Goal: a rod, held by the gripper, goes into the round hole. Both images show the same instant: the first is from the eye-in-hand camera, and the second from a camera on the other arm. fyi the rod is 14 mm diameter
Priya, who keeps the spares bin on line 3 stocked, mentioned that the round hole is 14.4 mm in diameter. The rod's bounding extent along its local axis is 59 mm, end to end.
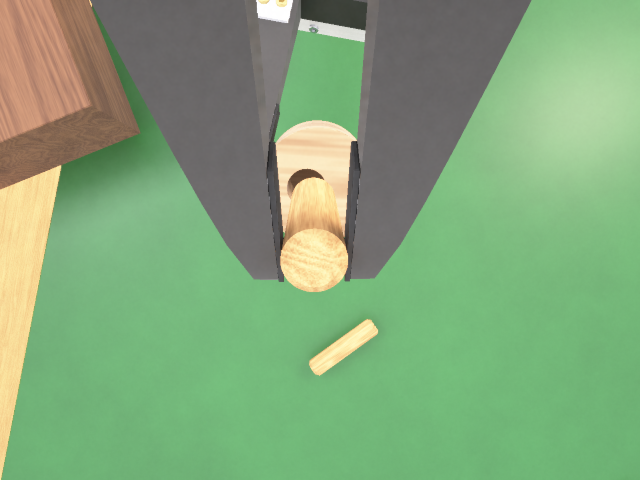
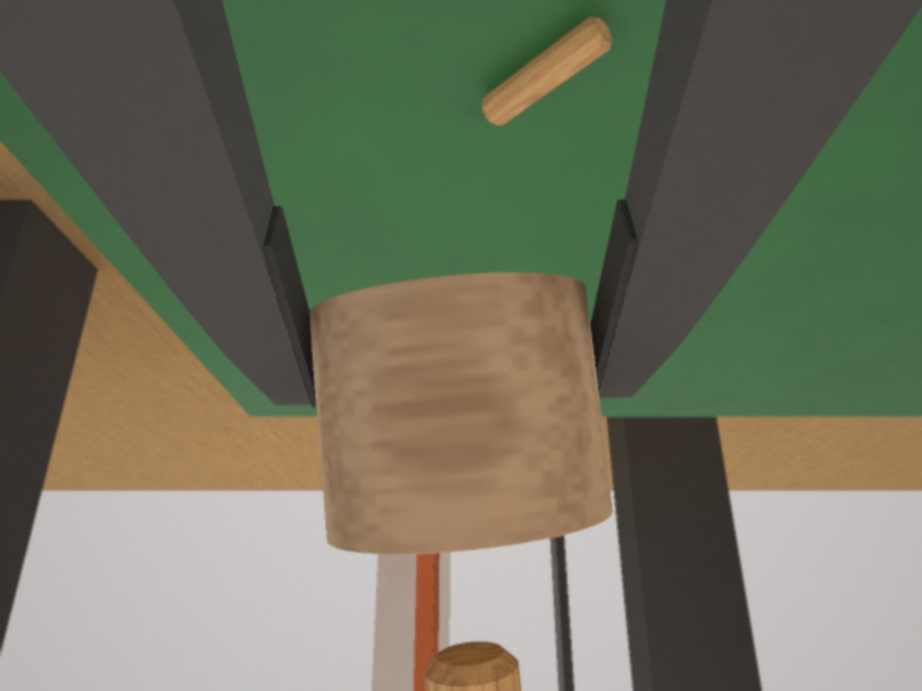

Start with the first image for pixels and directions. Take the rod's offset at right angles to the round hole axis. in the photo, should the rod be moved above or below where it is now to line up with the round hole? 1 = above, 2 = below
2
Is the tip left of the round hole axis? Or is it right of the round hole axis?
Right
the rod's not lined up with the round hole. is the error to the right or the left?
to the right
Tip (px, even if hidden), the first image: (313, 197)
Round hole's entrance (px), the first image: (306, 188)
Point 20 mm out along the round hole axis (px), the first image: (305, 201)
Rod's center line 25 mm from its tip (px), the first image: (313, 218)
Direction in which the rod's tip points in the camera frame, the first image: [-0.02, -0.31, 0.95]
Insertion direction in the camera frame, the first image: [-0.02, -0.32, 0.95]
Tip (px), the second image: (470, 652)
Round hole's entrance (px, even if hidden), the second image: (443, 523)
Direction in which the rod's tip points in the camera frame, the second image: [-0.10, -0.99, 0.11]
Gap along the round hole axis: 18.8 mm
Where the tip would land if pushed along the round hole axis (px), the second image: (457, 523)
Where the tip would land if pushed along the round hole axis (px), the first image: (313, 185)
